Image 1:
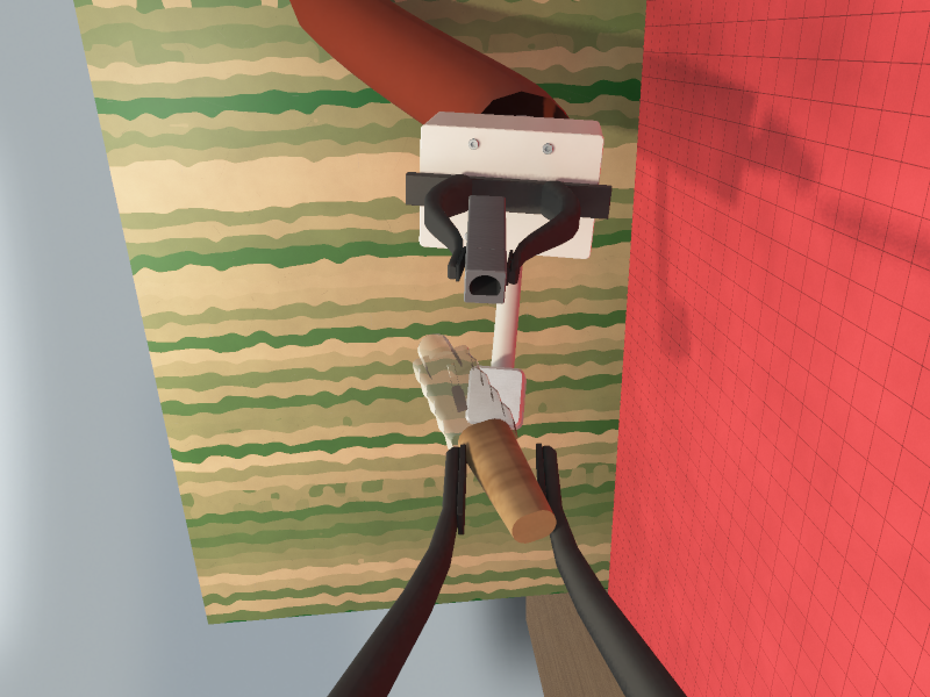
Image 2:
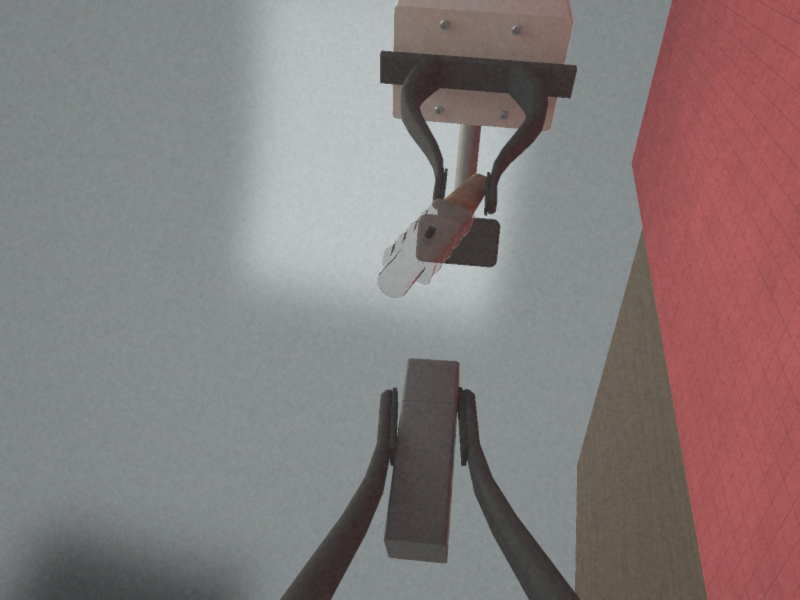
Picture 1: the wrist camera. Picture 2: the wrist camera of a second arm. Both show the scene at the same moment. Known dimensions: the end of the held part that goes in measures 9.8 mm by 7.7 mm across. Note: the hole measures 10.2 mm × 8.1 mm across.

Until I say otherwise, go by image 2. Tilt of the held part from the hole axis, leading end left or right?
Left

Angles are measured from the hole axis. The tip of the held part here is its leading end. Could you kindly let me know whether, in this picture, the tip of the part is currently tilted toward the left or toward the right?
The tip is tilted toward the left.

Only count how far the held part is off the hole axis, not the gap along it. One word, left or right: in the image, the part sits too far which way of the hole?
left

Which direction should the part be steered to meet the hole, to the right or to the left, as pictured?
It should be steered to the right.

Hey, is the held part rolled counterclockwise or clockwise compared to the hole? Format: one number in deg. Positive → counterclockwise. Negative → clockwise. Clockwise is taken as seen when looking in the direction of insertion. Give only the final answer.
12

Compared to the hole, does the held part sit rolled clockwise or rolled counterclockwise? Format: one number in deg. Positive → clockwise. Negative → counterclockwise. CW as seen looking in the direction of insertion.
-12

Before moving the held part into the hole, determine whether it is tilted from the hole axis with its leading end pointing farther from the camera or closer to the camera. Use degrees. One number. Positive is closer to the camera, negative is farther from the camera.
18

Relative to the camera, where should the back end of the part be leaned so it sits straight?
Toward the camera
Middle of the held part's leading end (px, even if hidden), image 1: (433, 348)
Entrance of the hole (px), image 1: (485, 288)
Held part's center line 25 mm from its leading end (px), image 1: (454, 383)
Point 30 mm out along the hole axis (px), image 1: (483, 351)
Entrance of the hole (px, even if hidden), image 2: (433, 372)
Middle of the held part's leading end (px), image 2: (391, 283)
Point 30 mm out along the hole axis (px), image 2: (442, 284)
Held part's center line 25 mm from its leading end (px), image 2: (423, 248)
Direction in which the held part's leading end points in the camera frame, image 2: [-0.40, 0.48, -0.78]
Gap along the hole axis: 28.5 mm
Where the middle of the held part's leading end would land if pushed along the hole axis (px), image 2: (378, 366)
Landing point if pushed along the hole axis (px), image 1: (439, 288)

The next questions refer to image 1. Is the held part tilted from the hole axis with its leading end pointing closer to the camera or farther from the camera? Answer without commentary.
Farther

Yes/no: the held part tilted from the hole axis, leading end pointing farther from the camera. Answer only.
Yes
